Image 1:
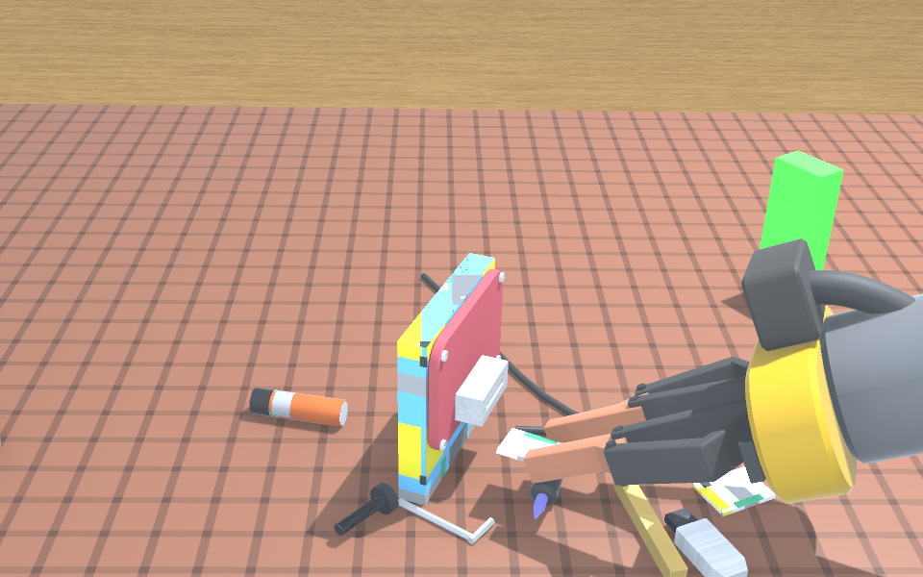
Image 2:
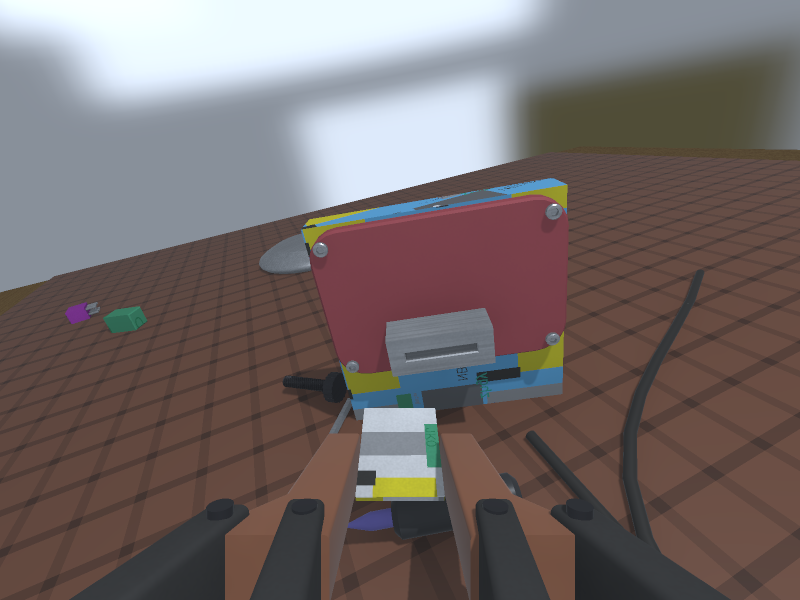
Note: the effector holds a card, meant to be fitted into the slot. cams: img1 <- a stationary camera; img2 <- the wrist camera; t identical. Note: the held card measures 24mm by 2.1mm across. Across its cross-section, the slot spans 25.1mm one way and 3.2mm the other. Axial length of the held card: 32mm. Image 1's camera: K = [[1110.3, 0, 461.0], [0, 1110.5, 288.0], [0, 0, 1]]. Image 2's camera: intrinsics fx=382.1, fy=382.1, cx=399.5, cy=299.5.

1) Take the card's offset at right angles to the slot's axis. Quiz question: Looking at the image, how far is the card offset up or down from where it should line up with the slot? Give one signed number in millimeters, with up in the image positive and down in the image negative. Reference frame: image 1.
-20.9 mm

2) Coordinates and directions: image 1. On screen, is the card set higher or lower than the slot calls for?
lower

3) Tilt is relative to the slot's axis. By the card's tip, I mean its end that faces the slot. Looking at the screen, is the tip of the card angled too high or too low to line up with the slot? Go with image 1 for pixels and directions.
Too high

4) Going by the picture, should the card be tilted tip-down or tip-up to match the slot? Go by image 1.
tip-down

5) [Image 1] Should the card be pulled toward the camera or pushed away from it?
pushed

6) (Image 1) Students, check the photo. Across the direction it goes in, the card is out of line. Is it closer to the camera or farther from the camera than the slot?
Closer

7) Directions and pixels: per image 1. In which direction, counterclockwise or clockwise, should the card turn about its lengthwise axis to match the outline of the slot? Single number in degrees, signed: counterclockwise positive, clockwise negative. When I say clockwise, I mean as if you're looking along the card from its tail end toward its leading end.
10
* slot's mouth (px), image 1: (495, 393)
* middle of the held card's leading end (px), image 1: (504, 440)
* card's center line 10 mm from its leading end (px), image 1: (524, 446)
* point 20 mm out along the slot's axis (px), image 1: (534, 402)
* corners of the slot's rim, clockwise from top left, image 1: (504, 376), (503, 382), (486, 409), (486, 404)
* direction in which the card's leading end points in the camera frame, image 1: [-0.93, -0.25, 0.27]
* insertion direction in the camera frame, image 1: [-0.93, -0.19, 0.30]
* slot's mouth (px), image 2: (441, 352)
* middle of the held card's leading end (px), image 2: (399, 409)
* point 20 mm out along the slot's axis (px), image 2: (447, 390)
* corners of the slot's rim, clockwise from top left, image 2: (405, 353), (476, 343), (477, 351), (406, 361)
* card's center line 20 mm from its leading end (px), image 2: (399, 460)
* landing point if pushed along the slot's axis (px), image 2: (399, 389)
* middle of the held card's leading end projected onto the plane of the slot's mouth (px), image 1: (482, 434)

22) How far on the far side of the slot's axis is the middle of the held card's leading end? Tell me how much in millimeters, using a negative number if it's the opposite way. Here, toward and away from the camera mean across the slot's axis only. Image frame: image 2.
14.7

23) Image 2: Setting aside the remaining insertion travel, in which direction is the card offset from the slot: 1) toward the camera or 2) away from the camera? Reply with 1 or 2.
2
